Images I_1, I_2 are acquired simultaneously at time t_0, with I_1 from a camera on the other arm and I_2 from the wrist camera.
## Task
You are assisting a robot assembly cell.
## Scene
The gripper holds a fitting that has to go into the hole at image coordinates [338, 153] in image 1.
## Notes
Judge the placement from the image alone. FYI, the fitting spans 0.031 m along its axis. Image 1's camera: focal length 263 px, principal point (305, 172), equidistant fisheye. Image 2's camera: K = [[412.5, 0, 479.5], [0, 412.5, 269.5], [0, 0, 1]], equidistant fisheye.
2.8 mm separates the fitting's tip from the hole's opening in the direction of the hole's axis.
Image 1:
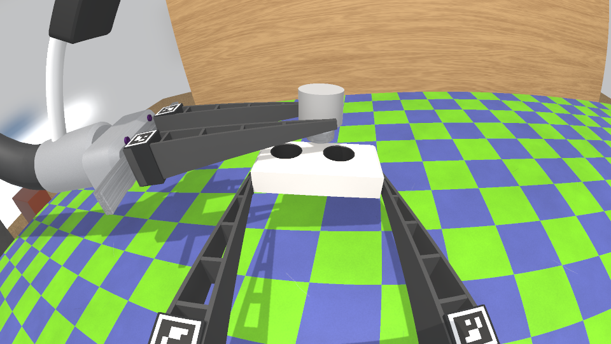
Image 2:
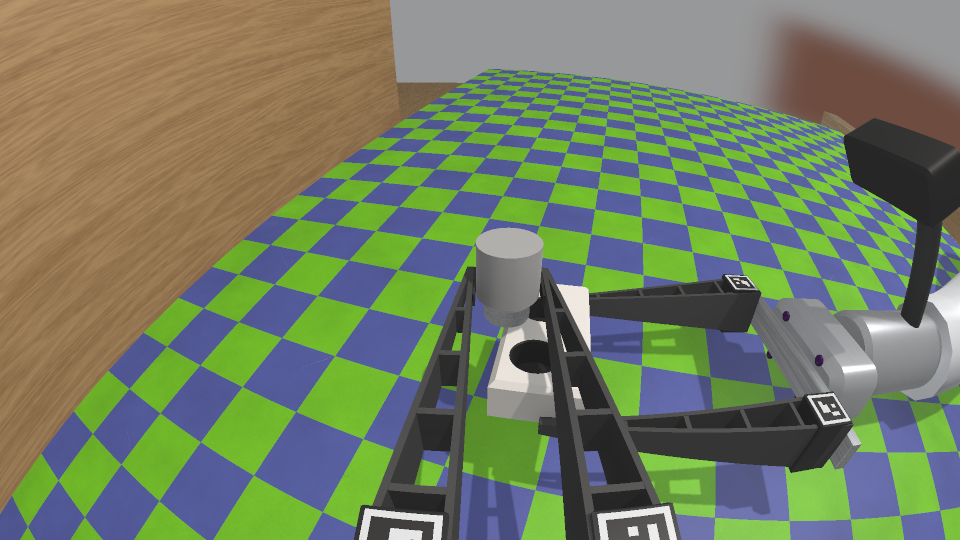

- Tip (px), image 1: (320, 137)
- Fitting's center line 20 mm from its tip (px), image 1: (320, 106)
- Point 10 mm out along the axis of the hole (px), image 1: (340, 137)
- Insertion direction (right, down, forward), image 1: [0.00, 0.83, 0.56]
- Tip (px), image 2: (506, 315)
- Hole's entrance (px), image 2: (542, 308)
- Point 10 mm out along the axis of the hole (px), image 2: (544, 287)
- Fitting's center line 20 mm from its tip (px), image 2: (508, 269)
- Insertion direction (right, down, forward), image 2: [0.00, 0.88, 0.47]
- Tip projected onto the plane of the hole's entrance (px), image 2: (506, 320)
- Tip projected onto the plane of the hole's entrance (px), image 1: (319, 141)
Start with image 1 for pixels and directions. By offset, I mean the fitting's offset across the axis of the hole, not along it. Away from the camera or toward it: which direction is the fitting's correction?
Toward the camera.
